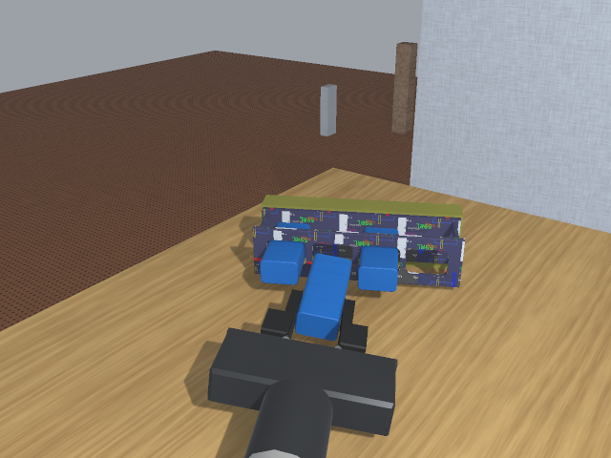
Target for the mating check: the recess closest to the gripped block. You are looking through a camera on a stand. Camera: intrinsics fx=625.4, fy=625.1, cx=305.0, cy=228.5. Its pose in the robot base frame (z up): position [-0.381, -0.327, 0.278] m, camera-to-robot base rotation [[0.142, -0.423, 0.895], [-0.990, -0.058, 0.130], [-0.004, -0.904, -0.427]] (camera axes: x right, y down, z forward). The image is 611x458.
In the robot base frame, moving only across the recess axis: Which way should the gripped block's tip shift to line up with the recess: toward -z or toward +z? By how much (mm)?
4 mm -z

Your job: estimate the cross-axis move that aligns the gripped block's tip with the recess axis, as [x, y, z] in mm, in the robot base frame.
[0.0, 2.5, -3.9]

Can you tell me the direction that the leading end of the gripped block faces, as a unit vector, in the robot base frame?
[0.99, -0.04, 0.12]

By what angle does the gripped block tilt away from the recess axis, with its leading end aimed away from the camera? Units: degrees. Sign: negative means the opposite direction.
-7

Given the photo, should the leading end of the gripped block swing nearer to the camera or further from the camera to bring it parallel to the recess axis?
further

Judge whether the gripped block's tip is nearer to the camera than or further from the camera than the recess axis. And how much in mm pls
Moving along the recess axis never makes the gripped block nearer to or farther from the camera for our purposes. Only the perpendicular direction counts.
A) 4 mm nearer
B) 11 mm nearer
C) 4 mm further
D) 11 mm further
A

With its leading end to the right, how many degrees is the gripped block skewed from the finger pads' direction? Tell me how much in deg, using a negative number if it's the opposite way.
+1

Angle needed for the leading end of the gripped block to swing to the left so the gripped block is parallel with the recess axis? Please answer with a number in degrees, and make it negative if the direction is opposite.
+1

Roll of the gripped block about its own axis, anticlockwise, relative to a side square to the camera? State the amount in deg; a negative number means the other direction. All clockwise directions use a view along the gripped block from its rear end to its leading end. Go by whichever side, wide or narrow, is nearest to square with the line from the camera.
+4

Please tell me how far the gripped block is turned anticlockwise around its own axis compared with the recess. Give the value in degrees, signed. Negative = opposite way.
-7

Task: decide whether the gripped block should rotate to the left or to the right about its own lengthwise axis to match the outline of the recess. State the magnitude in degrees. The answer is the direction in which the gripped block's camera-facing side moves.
7 degrees left
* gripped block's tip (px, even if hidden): (332, 266)
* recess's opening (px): (332, 256)
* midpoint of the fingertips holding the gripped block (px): (322, 304)
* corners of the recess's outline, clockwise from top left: (311, 242), (352, 244), (352, 270), (311, 268)
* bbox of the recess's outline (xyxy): [311, 242, 352, 270]
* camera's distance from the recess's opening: 53.4 cm
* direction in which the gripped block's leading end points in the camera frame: [0.18, -0.52, 0.83]
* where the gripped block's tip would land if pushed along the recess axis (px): (335, 252)
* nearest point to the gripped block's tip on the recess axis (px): (329, 270)
